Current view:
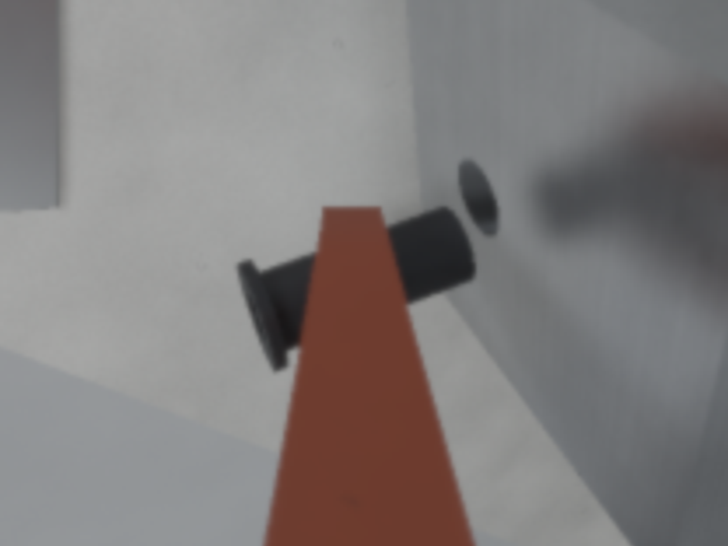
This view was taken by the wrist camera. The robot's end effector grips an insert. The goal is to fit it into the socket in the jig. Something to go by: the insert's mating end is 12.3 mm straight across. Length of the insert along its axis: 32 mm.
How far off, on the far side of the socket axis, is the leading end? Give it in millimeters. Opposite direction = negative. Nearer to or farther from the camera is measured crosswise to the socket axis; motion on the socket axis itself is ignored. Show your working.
Leading end at (455, 243), socket at (478, 197)
Gap along the axis ≈ 8.5 mm
Pushed straight in, it lands at (504, 226)
Its miss has a component of 14.3 px to the near side
Scale that way ≈ 2.42 px/mm
Offset = 14.3 / 2.42 = 5.9 mm
=> -5.9
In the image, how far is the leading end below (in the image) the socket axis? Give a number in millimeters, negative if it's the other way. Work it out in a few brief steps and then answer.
Leading end at (455, 243), socket at (478, 197)
Gap along the axis ≈ 8.5 mm
Pushed straight in, it lands at (504, 226)
Its miss has a component of 35.3 px toward the bottom of the picture
Scale that way ≈ 6.28 px/mm
Offset = 35.3 / 6.28 = 5.6 mm
=> 5.6
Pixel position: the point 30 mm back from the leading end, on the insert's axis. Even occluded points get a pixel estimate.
(272, 311)
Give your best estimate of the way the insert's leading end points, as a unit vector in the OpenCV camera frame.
[0.92, -0.31, 0.24]
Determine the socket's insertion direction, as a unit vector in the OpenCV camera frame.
[0.92, -0.31, 0.24]
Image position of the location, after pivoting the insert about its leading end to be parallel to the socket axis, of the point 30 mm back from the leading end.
(272, 311)
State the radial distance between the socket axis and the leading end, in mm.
8.2 mm
